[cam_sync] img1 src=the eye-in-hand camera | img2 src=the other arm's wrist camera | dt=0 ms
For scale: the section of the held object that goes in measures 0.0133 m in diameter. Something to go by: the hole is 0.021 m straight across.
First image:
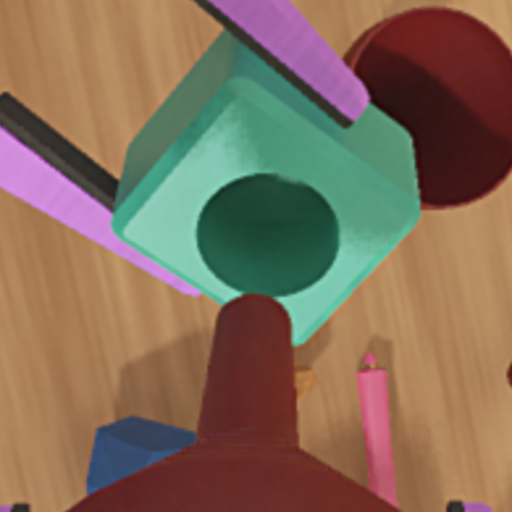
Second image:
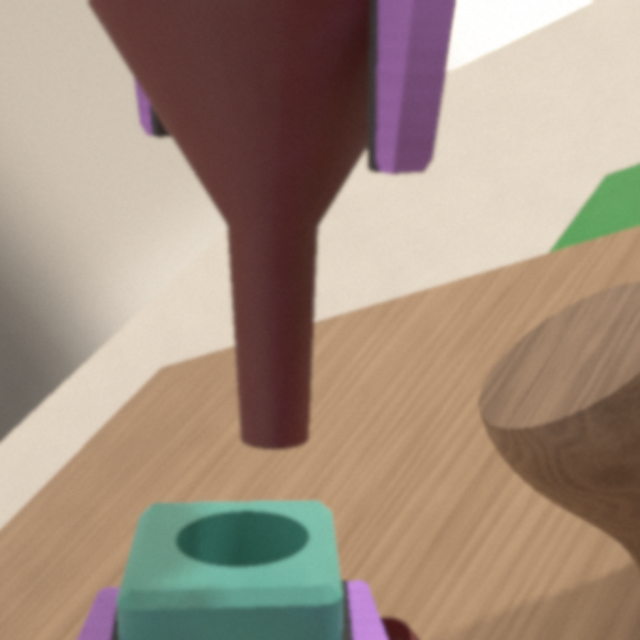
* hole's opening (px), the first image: [268, 237]
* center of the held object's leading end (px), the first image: [253, 325]
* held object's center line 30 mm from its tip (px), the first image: [246, 455]
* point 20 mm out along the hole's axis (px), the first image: [265, 309]
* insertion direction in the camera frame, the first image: [-0.12, -0.56, 0.82]
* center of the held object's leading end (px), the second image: [275, 438]
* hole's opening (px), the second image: [243, 537]
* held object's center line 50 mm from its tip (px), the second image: [271, 101]
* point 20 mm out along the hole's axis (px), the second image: [240, 418]
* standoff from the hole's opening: 16 mm
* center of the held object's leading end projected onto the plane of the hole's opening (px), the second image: [276, 531]
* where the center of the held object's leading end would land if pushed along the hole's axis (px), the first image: [257, 267]

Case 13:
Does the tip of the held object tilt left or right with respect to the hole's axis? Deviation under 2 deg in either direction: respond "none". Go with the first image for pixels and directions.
none

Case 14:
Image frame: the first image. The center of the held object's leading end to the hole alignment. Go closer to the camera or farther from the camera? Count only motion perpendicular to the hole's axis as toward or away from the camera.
closer

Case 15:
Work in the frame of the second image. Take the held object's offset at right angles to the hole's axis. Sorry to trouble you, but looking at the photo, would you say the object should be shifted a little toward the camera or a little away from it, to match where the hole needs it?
toward

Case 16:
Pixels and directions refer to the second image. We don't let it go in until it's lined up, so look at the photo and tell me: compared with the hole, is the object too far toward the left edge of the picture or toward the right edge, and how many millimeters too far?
Toward the right edge, 5 mm

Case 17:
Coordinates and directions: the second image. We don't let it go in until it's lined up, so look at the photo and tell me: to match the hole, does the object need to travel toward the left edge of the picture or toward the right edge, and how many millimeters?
Toward the left edge, 5 mm
